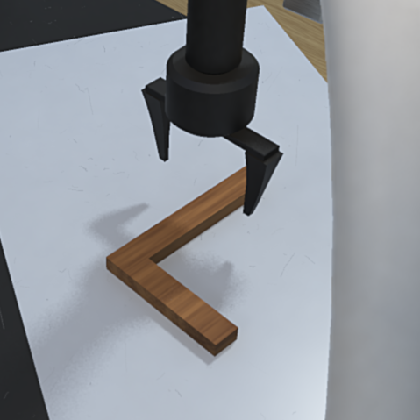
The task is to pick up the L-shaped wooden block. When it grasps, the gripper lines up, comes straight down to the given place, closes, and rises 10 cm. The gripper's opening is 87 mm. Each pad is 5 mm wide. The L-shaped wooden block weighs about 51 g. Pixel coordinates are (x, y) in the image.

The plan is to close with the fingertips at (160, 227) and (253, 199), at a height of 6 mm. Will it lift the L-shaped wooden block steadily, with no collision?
No.
